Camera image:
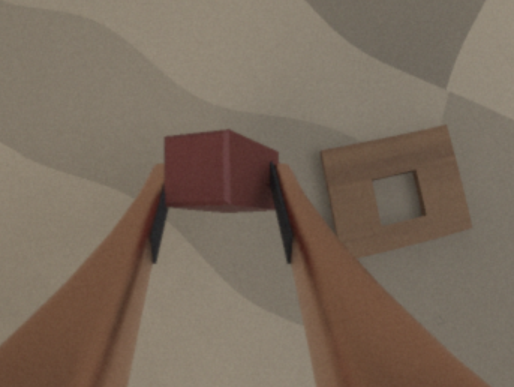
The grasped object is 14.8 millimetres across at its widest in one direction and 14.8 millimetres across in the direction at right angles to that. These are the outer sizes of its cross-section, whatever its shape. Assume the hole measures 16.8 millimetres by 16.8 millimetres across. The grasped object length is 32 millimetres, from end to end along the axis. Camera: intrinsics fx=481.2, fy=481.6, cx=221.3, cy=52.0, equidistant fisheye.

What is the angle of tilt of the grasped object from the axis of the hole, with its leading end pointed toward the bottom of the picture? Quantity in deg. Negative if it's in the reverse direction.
-4
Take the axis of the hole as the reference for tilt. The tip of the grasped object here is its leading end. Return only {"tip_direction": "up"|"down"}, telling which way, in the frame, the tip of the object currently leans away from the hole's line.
{"tip_direction": "up"}
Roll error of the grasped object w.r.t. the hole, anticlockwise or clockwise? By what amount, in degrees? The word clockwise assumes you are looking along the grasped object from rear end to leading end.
clockwise, 8°
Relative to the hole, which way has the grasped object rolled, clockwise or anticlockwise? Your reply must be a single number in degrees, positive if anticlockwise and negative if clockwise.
-8
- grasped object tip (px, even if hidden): (253, 183)
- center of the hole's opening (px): (399, 197)
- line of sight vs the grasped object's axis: 22°
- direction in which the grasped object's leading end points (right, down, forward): [0.43, 0.33, 0.84]
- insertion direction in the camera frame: [0.07, 0.43, 0.90]
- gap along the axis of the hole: 41 mm
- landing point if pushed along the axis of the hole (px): (254, 203)
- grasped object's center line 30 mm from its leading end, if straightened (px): (251, 157)
